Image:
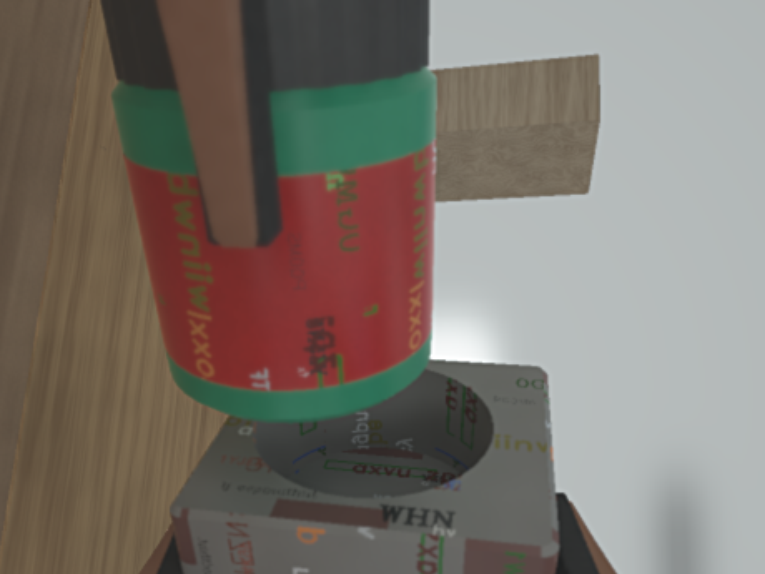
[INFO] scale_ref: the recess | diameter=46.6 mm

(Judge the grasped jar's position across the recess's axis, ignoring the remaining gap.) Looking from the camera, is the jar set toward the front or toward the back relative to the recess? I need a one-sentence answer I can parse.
It is set toward the front.
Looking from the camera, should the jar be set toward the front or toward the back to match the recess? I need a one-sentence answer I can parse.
It should be set toward the back.
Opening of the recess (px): (373, 421)
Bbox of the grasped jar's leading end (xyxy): [183, 306, 420, 422]
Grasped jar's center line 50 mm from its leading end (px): (273, 41)
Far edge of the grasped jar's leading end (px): (305, 306)
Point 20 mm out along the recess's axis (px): (371, 328)
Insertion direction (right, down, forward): [0.02, 0.85, 0.52]
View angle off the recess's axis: 56 degrees
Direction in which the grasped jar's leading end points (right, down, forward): [0.03, 0.84, 0.54]
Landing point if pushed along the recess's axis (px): (309, 433)
